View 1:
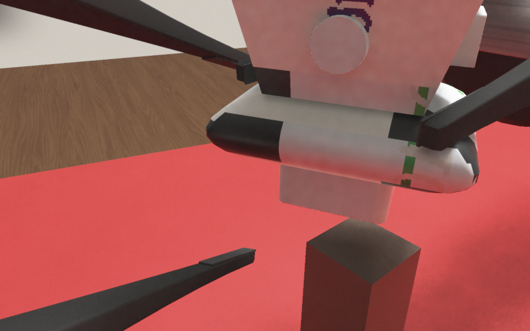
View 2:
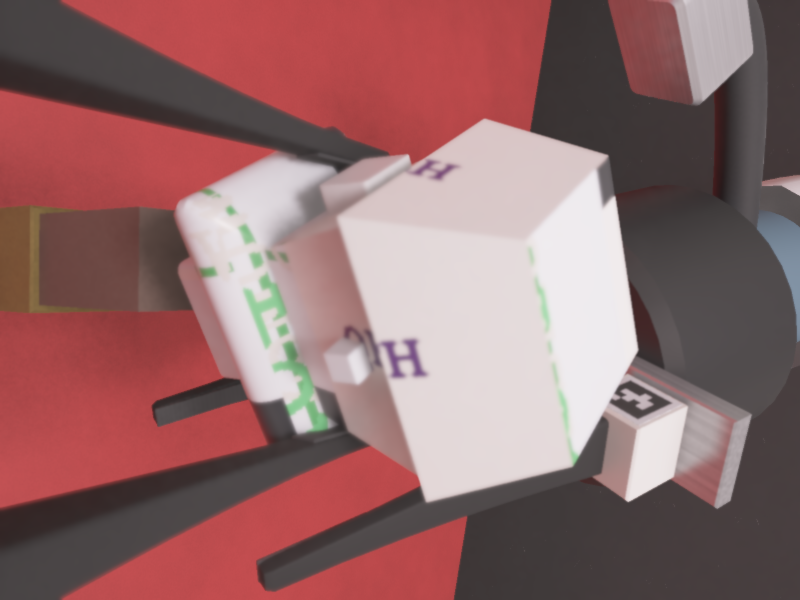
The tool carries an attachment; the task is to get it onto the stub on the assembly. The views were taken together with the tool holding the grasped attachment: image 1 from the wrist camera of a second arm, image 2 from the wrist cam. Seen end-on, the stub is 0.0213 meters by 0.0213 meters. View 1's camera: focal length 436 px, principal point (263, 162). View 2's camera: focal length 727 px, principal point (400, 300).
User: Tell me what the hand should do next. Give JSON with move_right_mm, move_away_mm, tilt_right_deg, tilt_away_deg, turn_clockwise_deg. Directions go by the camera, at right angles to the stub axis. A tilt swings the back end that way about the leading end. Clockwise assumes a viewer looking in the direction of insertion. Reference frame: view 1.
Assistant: {"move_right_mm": 7.5, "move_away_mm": -1.2, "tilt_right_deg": 0, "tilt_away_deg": 0, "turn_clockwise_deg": 27}
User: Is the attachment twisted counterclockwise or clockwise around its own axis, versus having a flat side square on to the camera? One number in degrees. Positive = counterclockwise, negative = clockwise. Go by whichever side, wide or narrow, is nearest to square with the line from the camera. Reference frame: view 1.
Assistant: -9.5
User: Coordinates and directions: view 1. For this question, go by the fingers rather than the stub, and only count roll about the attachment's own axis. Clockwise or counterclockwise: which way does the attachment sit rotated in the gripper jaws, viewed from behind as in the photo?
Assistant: Counterclockwise
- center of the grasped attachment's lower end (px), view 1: (340, 187)
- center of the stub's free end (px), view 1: (363, 245)
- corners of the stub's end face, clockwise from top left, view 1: (306, 242), (356, 213), (421, 247), (372, 284)
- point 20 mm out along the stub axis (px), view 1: (372, 178)
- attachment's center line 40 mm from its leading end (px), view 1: (358, 25)
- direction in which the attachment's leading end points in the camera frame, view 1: [-0.02, 0.89, 0.46]
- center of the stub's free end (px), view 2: (182, 260)
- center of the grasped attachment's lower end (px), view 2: (243, 294)
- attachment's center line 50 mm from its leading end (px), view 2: (451, 300)
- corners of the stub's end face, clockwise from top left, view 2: (139, 206), (221, 215), (220, 309), (138, 311)
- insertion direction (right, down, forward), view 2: [-0.81, -0.03, 0.58]
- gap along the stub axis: 15.7 mm
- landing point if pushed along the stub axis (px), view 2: (194, 292)
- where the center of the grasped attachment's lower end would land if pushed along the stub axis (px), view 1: (335, 237)
